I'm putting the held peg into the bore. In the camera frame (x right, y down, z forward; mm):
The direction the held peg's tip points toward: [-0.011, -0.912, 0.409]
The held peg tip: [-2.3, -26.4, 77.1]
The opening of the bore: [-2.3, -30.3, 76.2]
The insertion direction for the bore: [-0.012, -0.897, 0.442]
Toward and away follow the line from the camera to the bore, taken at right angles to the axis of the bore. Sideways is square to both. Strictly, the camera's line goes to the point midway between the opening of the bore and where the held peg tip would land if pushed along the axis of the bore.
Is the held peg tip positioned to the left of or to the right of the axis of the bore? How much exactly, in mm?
0.0 mm

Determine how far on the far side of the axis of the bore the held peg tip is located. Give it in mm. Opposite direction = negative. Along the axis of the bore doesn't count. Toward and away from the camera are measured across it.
2.5

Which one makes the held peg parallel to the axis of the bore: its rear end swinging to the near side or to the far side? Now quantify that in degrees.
Near side, 2 degrees
